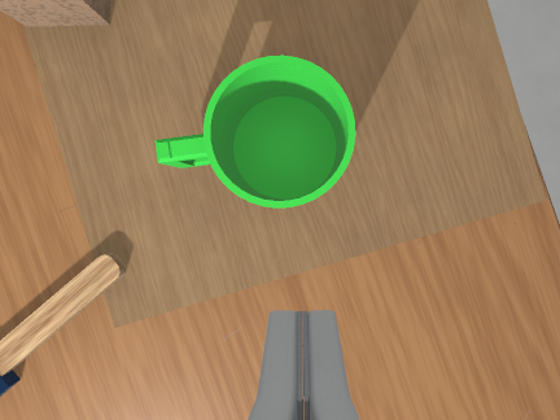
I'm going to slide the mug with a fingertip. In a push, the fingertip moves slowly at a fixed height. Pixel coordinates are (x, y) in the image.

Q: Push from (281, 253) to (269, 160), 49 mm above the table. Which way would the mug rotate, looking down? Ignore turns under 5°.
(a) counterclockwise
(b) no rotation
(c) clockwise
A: b
